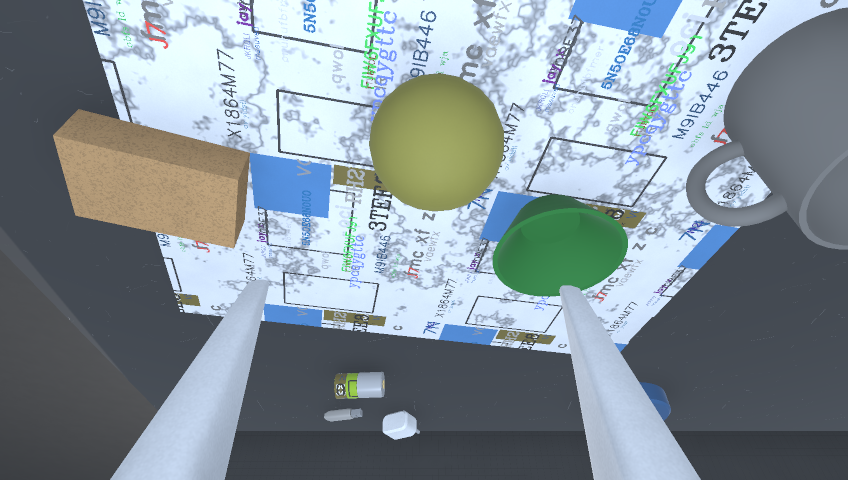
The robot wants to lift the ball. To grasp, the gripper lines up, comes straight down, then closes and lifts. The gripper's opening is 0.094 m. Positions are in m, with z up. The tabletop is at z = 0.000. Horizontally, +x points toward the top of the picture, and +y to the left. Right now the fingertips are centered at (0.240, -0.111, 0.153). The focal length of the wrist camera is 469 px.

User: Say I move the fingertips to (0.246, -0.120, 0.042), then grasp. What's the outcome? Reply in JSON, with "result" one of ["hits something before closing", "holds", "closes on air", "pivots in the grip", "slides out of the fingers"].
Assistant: {"result": "slides out of the fingers"}
